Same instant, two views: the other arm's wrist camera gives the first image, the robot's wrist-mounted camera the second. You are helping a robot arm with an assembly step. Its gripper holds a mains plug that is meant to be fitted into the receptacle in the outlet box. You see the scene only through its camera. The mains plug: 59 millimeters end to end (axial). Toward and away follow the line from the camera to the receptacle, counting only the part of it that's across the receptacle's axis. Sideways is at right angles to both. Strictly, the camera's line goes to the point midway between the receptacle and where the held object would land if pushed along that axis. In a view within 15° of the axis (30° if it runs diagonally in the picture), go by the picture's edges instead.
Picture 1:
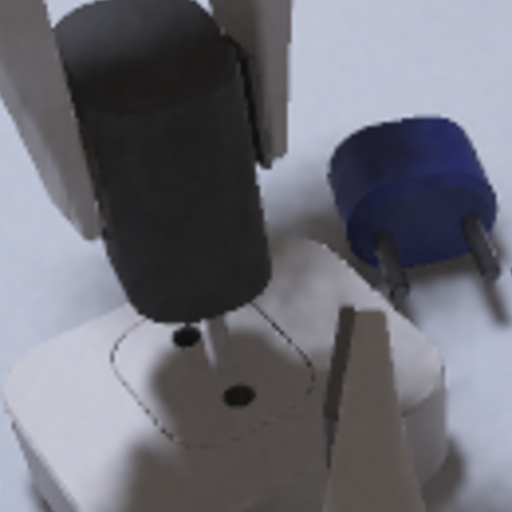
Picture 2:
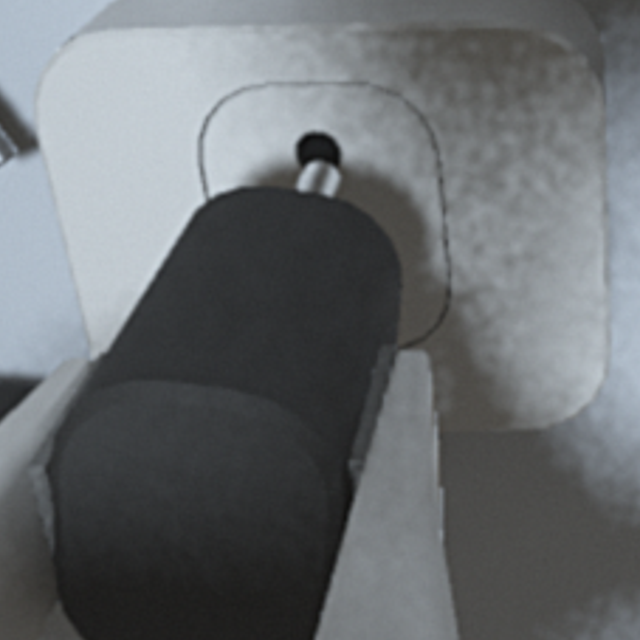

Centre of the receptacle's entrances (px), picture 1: (211, 365)
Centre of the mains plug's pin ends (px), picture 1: (205, 335)
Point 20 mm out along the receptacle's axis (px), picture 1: (193, 283)
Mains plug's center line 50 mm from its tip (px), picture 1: (152, 97)
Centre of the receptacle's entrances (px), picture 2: (328, 225)
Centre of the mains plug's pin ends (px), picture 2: (317, 251)
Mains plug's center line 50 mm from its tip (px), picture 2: (220, 489)
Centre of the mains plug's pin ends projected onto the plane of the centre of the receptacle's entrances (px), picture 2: (328, 225)
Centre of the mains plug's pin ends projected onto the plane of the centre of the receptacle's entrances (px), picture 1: (212, 365)

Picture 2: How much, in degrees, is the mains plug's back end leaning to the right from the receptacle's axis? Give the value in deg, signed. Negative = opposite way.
0

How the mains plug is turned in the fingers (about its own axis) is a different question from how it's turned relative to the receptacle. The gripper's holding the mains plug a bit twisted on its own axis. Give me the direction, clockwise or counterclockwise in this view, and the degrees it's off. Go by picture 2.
Clockwise, 10°

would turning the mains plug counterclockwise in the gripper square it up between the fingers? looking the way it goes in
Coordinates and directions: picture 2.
yes

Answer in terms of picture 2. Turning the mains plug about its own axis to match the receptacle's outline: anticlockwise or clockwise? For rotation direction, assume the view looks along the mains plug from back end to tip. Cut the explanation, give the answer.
Anticlockwise

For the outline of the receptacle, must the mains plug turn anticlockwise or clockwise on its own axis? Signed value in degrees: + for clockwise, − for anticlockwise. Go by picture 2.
-10
